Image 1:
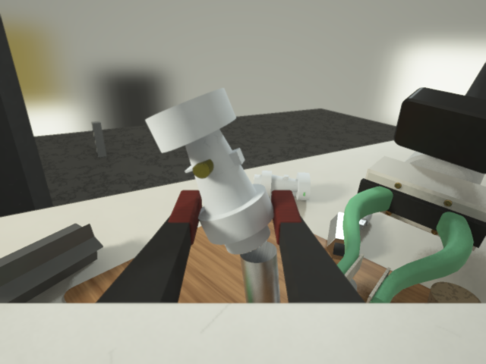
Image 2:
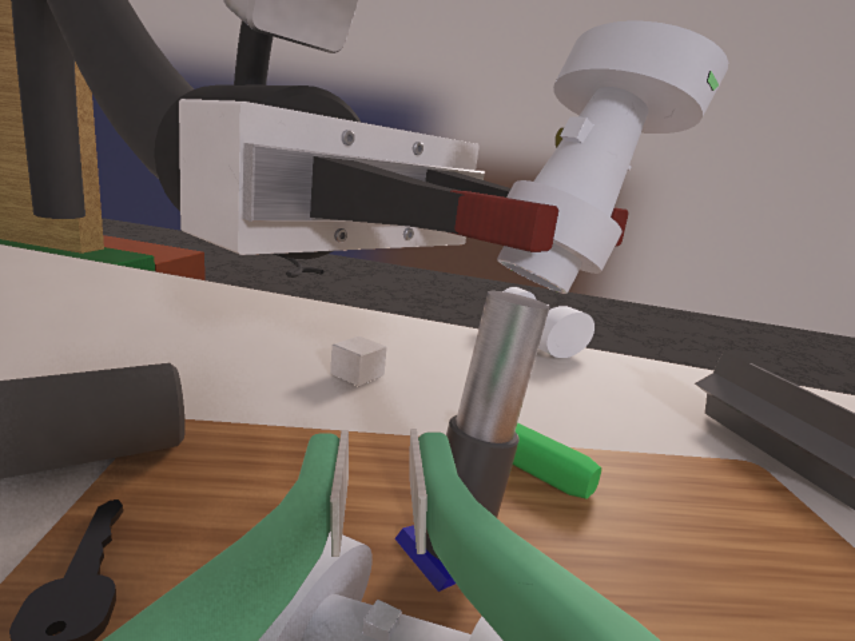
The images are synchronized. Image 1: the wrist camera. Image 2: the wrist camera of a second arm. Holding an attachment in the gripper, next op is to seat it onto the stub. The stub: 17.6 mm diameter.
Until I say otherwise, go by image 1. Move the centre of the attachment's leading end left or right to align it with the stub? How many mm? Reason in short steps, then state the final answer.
Leading end at (248, 240), stub at (258, 251)
Gap along the axis ≈ 6.6 mm
Pushed straight on, it lands at (249, 252)
Its miss has a component of 8.2 px left
Scale that way ≈ 2.11 px/mm
Offset = 8.2 / 2.11 = 3.9 mm
So: right, 3.9 mm

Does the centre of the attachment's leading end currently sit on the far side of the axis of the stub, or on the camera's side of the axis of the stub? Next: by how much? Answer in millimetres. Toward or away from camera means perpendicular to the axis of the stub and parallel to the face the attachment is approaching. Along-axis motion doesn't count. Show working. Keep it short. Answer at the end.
Image 1: leading end at (248, 240), stub at (258, 251)
Image 2: leading end at (531, 276), stub at (518, 299)
Let g be the gap along the axis, d the offset away from image 1's camera, and s the offset to the right in image 1
s ≈ -3.9 mm
In image 1 it looks 5.3 mm out along the axis: 0.81 g + 0.59 d + 0.01 s = 5.3
In image 2 it looks 1.8 mm across the axis (right is positive): 0.88 d - 0.48 s = 1.8
Solving: g = 6.7 mm, d = -0.1 mm
So: camera's side, 0.1 mm

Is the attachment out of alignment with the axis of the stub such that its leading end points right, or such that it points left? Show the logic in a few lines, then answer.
Leading end at (248, 240)
50 mm back along its center line: (204, 141)
If it were straight, that would be at (236, 135)
The difference has a component of 33.9 px left
At about 2.44 px/mm, that's 33.9 / 2.44 = 13.9 mm
Its rear end leans asin(13.9 / 50) = 16° that way, so its leading end points right
So: right

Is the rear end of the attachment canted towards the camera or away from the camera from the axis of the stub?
away
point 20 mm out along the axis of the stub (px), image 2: (537, 228)
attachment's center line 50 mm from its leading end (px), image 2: (615, 114)
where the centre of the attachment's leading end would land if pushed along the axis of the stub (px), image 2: (525, 299)

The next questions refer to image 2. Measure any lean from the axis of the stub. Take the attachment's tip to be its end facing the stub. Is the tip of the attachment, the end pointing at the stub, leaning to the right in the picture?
No

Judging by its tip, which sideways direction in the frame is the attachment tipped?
Left
